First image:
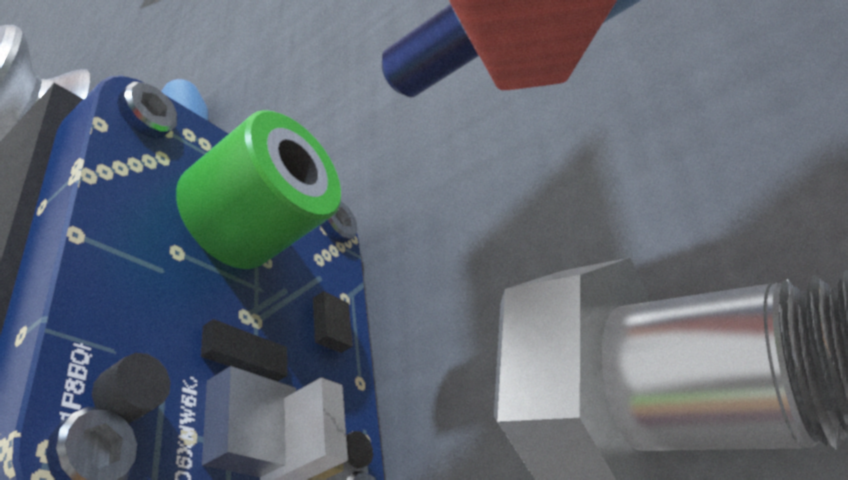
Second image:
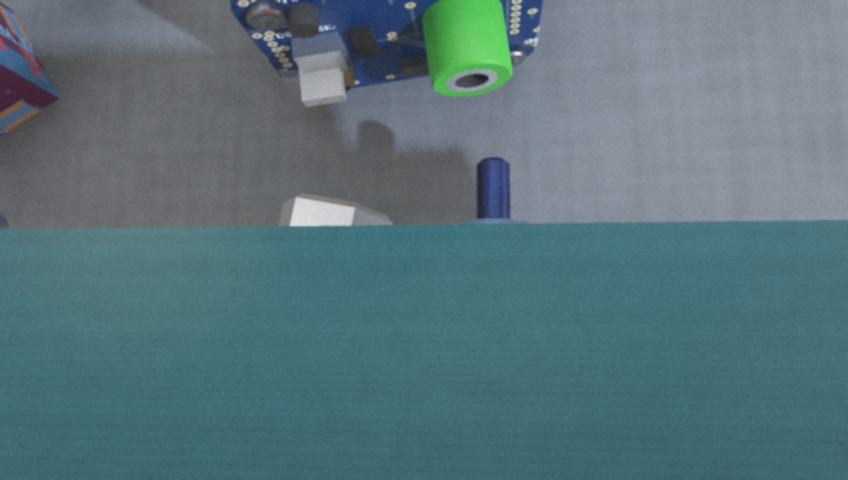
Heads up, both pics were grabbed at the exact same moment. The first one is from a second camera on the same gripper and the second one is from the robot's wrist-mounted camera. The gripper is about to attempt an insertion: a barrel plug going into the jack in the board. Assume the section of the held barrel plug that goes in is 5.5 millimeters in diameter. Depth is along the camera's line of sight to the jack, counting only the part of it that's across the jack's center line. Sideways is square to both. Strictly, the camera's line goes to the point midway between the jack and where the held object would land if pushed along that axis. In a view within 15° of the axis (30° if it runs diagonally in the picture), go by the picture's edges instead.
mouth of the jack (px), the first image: (298,162)
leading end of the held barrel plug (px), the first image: (394,77)
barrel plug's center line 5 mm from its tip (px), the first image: (432,51)
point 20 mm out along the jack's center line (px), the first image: (441,52)
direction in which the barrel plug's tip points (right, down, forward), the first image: [-0.77, 0.37, 0.52]
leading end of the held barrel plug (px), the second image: (493,160)
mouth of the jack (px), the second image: (471,80)
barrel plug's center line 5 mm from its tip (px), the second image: (493,190)
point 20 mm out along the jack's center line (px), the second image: (488,195)
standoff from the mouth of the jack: 14 mm
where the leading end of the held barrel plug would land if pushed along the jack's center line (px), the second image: (480,79)
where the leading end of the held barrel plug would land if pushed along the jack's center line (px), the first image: (297,152)

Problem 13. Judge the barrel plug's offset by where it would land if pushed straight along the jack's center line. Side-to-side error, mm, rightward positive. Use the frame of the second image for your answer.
2 mm

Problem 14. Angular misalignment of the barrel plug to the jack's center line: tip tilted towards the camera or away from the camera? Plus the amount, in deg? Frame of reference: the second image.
away, 1°
